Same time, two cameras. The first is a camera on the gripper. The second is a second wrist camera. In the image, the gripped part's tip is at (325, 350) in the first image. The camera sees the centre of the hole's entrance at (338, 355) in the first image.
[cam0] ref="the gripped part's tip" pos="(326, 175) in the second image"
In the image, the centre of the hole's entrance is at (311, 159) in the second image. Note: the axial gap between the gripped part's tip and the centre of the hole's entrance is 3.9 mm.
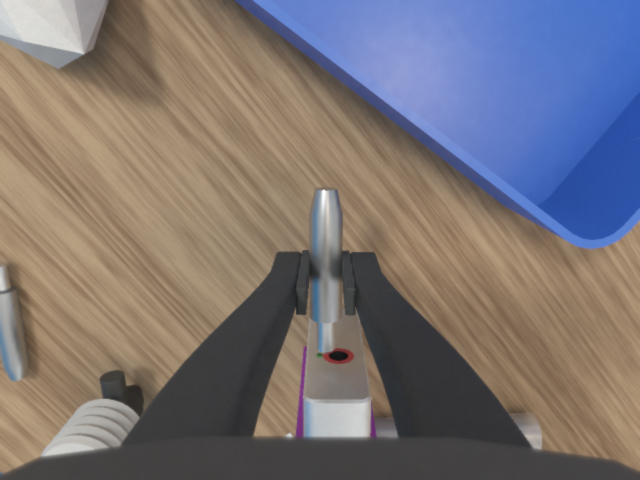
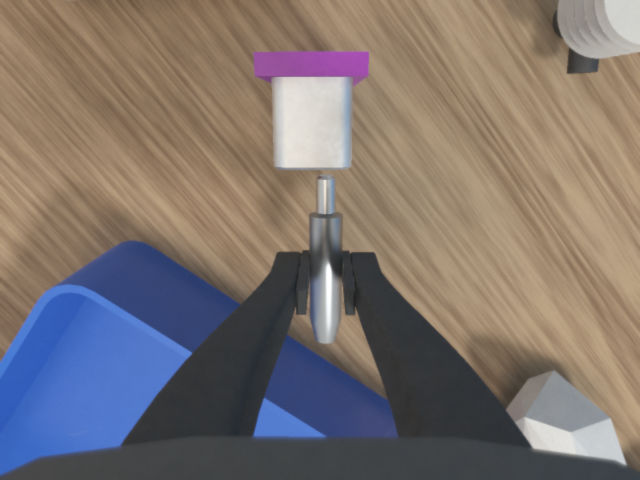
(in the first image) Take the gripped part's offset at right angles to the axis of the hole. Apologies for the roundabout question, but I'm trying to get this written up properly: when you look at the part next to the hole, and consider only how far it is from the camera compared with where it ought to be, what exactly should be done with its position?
Move it farther from the camera
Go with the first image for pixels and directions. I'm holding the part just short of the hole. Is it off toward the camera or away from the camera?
It's off toward the camera.
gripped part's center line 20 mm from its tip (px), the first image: (325, 287)
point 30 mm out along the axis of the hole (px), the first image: (339, 264)
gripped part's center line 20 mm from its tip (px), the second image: (325, 245)
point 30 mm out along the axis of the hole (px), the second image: (312, 262)
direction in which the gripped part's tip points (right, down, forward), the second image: [0.00, -0.96, -0.26]
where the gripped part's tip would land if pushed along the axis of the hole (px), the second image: (326, 160)
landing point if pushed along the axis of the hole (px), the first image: (325, 361)
